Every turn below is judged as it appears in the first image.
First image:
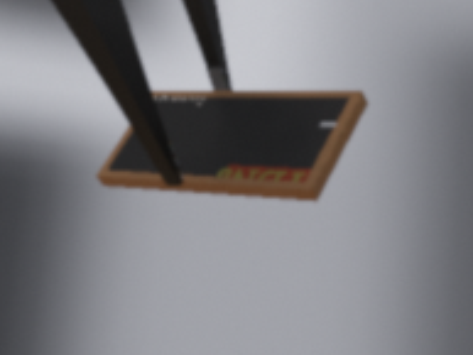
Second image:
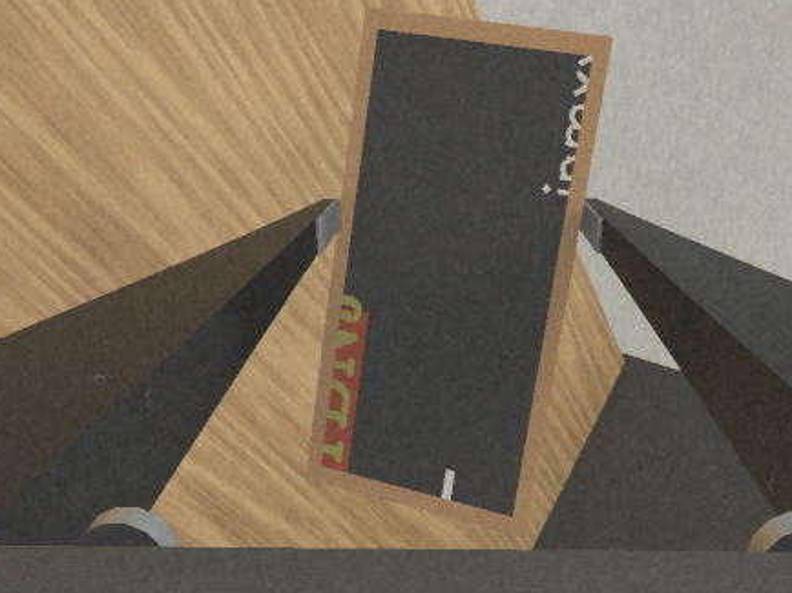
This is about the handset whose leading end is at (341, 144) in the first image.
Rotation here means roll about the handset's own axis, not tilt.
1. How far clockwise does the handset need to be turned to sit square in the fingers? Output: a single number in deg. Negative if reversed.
11
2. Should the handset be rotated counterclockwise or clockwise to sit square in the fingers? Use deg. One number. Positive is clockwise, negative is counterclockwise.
11
